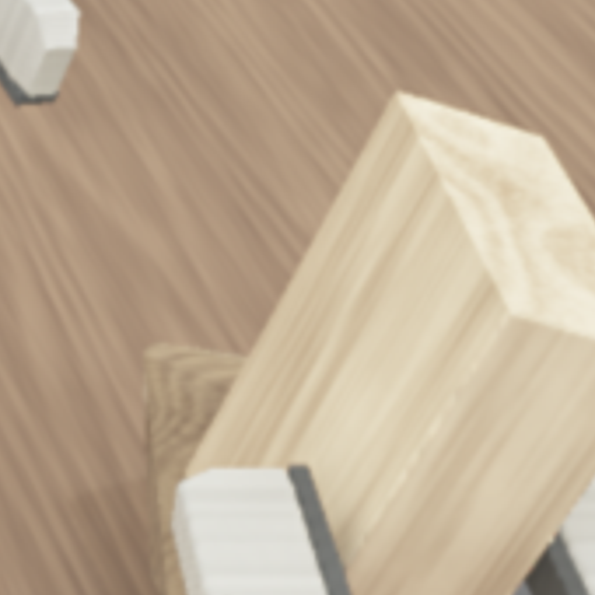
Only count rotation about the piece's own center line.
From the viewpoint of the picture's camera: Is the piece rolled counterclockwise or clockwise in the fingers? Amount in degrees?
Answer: 18° clockwise
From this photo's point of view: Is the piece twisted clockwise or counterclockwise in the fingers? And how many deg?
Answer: 18° clockwise
